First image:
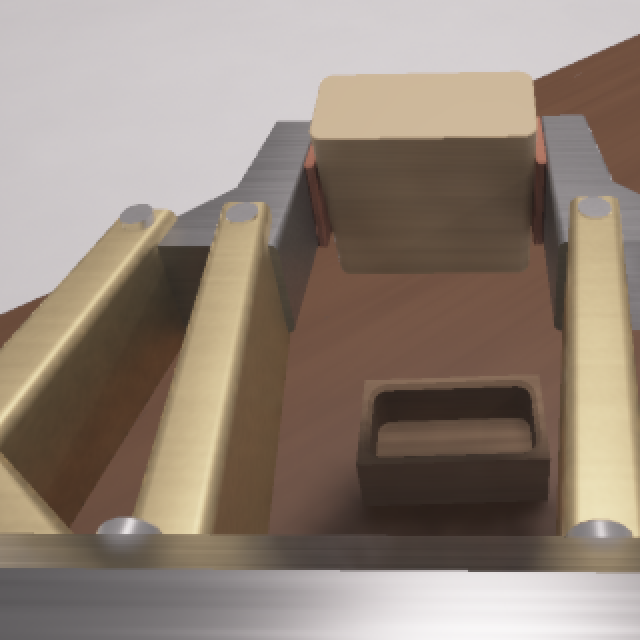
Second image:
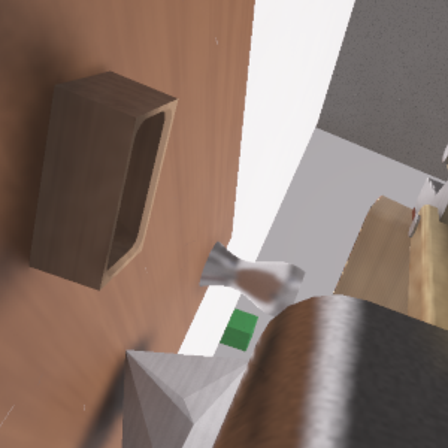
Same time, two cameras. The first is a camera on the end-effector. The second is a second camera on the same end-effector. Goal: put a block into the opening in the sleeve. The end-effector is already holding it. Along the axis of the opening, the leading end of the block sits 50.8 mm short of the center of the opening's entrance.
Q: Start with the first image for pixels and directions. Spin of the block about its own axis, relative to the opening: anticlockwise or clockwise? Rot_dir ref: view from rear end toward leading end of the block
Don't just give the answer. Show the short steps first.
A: Across its leading end, its midline runs from (344, 241) to (527, 239)
Matched to the opening, that would run from (343, 243) to (527, 236)
So it's rolled about 2° clockwise
So: Clockwise
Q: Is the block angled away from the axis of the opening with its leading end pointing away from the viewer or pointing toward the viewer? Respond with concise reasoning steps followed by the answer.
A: If it were straight, the block would be seen about 50° from end-on
It's seen about 39° from end-on
Its rear end leans 50 - 39 = 11° toward the viewer, so its leading end points away from the viewer
So: Away
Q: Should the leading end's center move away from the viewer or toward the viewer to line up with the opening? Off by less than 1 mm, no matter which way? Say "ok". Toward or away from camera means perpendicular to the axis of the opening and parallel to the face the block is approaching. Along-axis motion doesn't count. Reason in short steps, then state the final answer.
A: The first image: leading end at (435, 240), opening at (452, 417)
The second image: leading end at (349, 263), opening at (139, 193)
Let g be the gap along the axis, d the offset away from the first image's camera, and s the offset to the right in the first image
s ≈ -1.3 mm
In the first image it looks 32.3 mm out along the axis: 0.6 g + 0.8 d = 32.3
In the second image it looks 49.1 mm out along the axis: 0.96 g + 0.25 d + 0.14 s = 49.1
Solving: g = 50.7 mm, d = 2.3 mm
So: Toward
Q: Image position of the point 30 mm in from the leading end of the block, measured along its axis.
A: (425, 123)
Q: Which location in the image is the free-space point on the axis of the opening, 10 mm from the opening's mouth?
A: (450, 388)
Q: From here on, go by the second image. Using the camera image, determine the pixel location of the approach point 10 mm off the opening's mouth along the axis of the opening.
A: (182, 209)
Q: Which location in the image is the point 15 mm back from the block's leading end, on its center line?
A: (404, 289)
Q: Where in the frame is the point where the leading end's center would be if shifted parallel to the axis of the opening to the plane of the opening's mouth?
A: (144, 185)
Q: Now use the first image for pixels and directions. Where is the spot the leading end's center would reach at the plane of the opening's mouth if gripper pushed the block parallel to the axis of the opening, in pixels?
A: (446, 409)
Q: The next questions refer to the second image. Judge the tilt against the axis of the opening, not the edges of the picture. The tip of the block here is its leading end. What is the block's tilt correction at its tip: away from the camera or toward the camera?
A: The tip needs 10° toward the camera.
